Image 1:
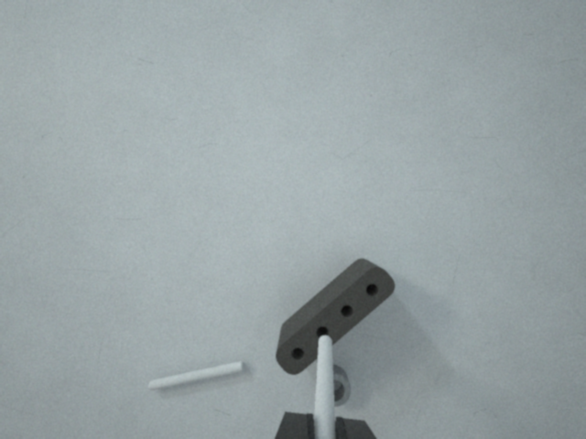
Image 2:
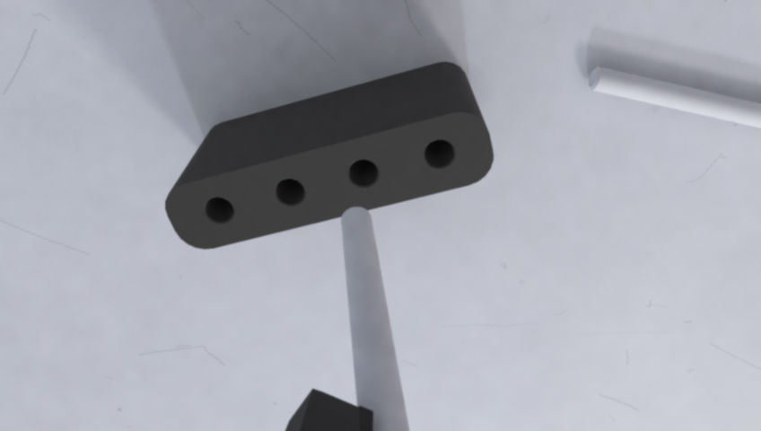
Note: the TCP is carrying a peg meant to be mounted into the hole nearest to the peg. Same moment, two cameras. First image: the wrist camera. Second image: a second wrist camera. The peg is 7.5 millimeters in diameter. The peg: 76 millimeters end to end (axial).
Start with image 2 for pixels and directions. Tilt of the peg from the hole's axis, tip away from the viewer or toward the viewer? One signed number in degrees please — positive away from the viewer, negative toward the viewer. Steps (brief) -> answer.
If it were straight, the peg would be seen about 30° from end-on
It's seen about 29° from end-on
Its rear end leans 30 - 29 = 1° toward the viewer, so its tip points away from the viewer
Answer: 1
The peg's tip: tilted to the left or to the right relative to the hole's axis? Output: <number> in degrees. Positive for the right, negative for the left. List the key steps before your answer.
Tip at (356, 218)
50 mm back along its center line: (374, 356)
If it were straight, that would be at (345, 360)
The difference has a component of 28.5 px to the right
At about 5.75 px/mm, that's 28.5 / 5.75 = 5.0 mm
Its rear end leans asin(5.0 / 50) = 6° that way, so its tip points to the left
Answer: -6
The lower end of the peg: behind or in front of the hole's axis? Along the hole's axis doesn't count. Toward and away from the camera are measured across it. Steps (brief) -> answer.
Image 2: tip at (356, 218), hole at (363, 173)
Image 1: tip at (325, 341), hole at (322, 332)
Let g be the gap along the axis, d the offset away from image 2's camera, and s the offset to the right in image 2
s ≈ -1.1 mm
In image 2 it looks 11.2 mm out along the axis: 0.43 g + 0.9 d + 0.01 s = 11.2
In image 1 it looks 4.6 mm out along the axis: 0.35 g - 0.92 d + 0.16 s = 4.6
Solving: g = 20.6 mm, d = 2.6 mm
Answer: Behind
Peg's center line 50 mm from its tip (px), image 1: (324, 396)
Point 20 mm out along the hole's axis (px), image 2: (361, 208)
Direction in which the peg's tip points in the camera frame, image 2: [-0.10, -0.48, 0.87]
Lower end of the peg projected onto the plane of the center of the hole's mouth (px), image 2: (358, 181)
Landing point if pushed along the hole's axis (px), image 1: (322, 328)
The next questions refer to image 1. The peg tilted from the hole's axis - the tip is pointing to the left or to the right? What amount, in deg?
Right, 5 degrees
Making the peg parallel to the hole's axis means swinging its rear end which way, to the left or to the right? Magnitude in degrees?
Right, 5 degrees
